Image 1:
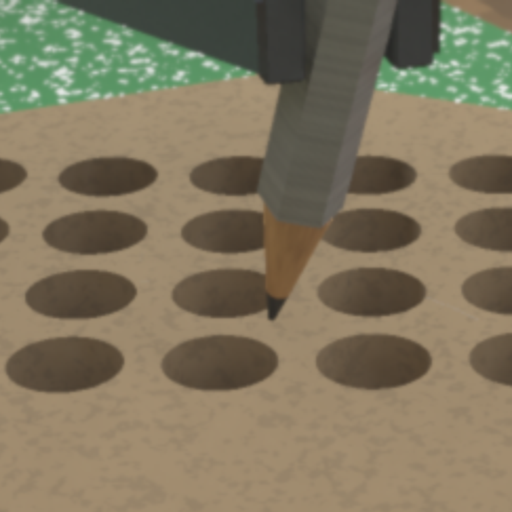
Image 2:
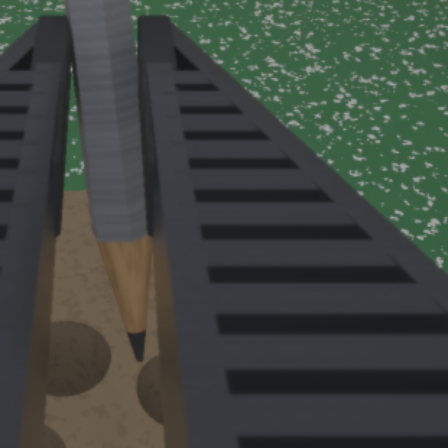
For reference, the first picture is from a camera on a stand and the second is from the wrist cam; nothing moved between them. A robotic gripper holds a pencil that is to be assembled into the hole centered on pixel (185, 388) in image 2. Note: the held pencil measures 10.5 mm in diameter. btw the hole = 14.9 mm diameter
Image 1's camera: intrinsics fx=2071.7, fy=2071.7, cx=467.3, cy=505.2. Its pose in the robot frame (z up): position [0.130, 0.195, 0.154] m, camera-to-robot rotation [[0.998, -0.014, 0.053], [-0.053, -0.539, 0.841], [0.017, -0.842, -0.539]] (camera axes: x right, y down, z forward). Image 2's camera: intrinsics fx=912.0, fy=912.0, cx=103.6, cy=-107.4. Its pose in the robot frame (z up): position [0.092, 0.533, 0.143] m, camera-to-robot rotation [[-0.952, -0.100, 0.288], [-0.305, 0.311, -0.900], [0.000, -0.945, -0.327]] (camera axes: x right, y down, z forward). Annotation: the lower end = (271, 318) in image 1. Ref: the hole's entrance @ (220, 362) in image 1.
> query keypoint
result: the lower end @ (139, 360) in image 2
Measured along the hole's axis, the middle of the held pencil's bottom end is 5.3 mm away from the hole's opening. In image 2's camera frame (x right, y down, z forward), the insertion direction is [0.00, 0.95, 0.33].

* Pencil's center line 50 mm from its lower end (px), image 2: (99, 29)
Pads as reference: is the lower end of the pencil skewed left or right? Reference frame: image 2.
Right
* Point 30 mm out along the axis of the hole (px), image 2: (191, 225)
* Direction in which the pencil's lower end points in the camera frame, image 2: [0.12, 0.99, 0.00]
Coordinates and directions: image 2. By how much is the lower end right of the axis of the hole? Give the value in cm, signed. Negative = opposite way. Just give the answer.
-0.7
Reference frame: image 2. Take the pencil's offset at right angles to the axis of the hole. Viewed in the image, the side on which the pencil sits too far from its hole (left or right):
Left
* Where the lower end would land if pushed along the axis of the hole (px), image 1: (272, 354)
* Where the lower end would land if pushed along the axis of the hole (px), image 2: (139, 387)
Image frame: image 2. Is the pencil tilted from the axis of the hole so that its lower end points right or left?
Right
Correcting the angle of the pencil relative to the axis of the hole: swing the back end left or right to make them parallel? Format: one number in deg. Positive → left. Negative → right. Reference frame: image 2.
-8
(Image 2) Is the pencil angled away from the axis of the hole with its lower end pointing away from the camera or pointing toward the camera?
Toward
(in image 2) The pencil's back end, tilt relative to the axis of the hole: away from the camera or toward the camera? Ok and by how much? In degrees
Away, 18°
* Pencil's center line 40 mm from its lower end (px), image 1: (333, 64)
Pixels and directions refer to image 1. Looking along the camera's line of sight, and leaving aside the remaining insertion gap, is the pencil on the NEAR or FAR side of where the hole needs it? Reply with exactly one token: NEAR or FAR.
FAR
